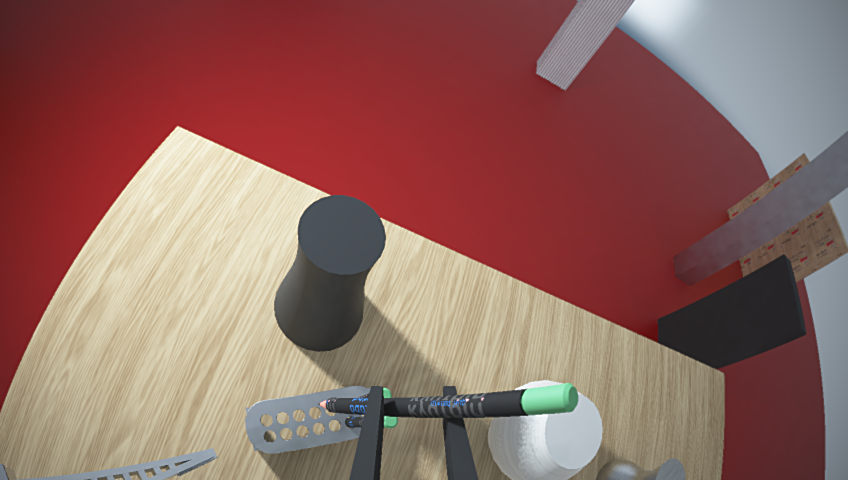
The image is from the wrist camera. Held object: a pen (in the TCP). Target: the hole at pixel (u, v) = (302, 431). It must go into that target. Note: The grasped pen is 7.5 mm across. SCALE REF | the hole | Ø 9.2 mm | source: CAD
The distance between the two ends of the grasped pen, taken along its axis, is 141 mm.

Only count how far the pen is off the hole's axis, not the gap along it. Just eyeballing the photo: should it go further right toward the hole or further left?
It should go further left.
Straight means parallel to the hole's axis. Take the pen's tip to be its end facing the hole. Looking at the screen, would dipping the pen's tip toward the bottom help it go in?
Yes
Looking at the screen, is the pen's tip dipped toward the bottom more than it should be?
No
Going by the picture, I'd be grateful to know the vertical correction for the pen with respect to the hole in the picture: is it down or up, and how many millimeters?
Down, 16.9 mm
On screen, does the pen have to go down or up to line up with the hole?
Down
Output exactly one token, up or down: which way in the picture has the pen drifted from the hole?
up
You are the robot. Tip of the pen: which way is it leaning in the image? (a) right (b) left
b
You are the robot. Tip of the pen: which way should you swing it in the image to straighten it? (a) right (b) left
a
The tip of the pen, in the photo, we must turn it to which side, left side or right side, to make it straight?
right
